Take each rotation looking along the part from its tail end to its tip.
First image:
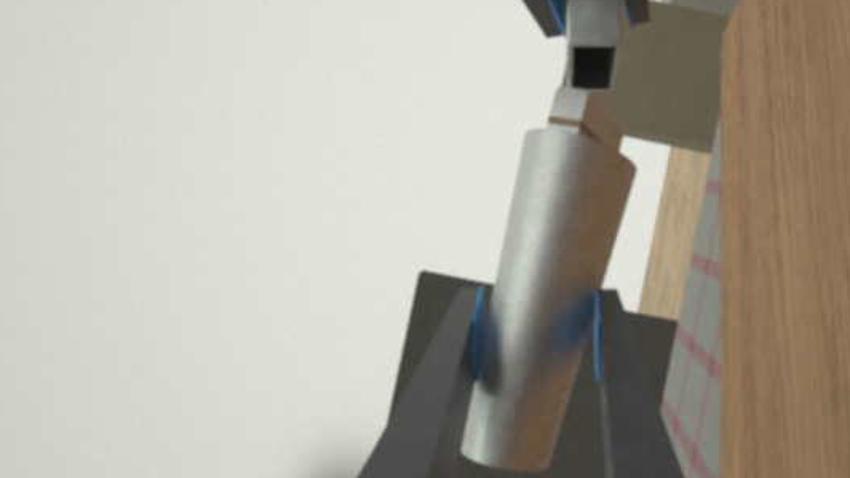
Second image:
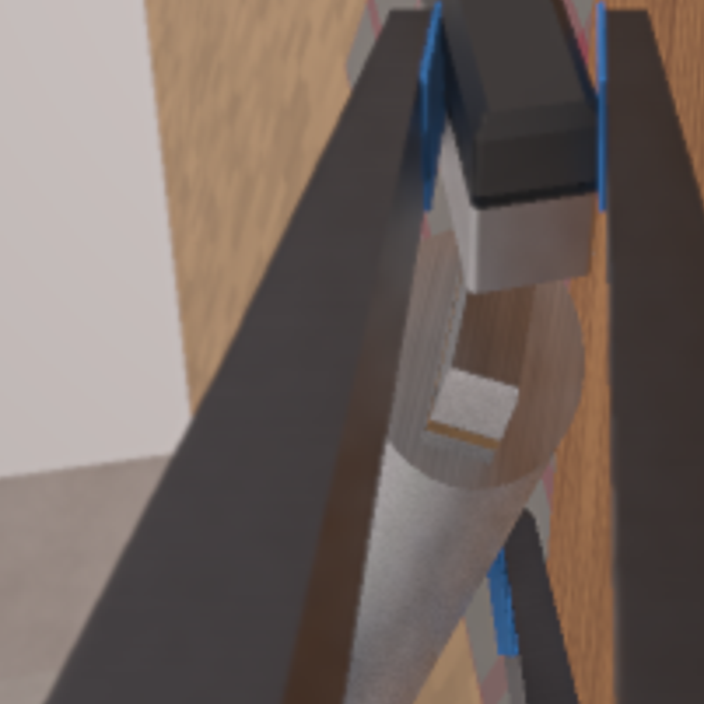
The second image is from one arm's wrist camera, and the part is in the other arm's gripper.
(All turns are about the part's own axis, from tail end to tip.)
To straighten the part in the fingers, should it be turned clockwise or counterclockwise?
Clockwise
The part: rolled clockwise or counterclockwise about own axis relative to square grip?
Counterclockwise
